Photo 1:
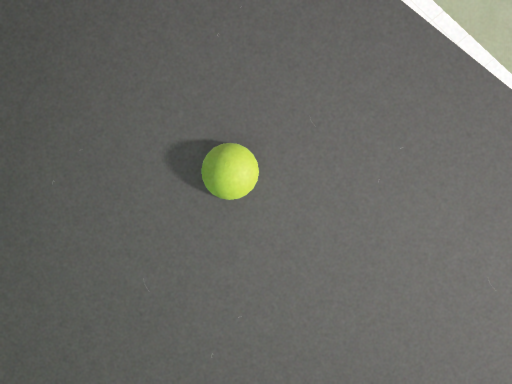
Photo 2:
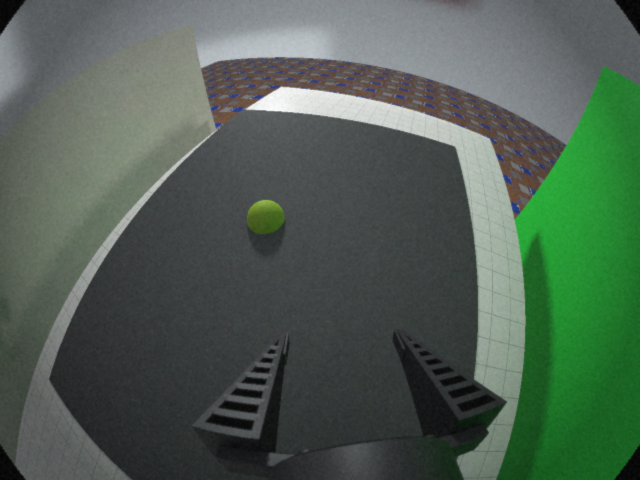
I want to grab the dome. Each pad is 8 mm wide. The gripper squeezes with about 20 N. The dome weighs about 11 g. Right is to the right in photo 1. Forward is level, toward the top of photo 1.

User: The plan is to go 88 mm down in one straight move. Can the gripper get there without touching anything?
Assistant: No
